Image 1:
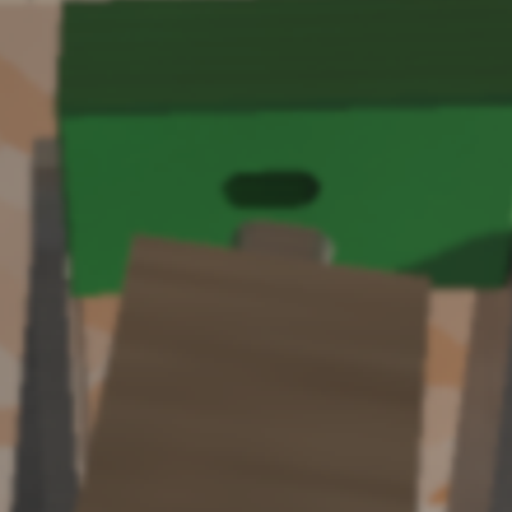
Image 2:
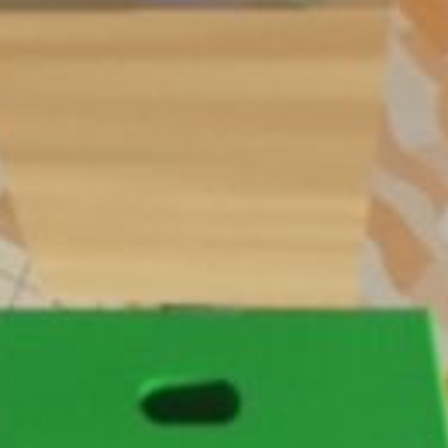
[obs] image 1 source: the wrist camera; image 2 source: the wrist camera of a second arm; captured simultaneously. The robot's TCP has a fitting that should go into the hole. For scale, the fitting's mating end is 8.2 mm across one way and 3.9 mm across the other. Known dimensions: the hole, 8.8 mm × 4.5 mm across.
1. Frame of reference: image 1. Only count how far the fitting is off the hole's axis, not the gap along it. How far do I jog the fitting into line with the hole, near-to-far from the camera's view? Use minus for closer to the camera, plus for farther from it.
+4.5 mm

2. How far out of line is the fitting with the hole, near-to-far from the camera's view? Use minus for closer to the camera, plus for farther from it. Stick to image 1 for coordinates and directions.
-4.5 mm

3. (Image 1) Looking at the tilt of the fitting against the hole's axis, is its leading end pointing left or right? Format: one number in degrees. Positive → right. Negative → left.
+8

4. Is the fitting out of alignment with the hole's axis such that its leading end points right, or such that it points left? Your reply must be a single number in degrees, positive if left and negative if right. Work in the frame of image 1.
-8

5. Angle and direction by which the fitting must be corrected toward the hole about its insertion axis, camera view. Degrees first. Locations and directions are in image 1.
6° counterclockwise

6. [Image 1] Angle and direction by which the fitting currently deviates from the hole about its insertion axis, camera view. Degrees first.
6° clockwise

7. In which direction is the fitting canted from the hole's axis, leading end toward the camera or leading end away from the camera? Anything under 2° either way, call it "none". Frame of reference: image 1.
none

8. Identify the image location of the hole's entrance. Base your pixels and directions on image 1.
[270, 190]

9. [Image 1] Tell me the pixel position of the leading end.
[282, 240]

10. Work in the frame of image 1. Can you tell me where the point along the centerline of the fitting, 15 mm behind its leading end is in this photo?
[263, 377]

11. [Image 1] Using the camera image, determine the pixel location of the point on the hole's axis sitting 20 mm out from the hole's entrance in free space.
[280, 357]

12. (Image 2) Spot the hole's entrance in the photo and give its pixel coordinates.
[190, 401]

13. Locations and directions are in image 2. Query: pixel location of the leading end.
[203, 292]

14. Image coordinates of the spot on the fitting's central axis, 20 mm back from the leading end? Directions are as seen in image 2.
[189, 152]

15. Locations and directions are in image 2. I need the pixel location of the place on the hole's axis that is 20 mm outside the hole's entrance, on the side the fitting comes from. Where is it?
[212, 289]

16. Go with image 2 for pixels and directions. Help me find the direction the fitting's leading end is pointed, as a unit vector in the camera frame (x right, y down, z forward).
[0.14, 0.50, 0.86]

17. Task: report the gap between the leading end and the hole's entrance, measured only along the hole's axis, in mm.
11.2

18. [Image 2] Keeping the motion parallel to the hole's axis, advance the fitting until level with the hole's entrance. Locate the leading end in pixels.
[191, 353]

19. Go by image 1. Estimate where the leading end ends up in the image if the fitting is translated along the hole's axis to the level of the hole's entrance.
[276, 150]

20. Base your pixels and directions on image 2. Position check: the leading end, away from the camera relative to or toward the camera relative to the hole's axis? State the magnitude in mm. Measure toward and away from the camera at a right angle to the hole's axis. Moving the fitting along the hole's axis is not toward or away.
4.5 mm away

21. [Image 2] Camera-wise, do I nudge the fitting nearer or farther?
nearer
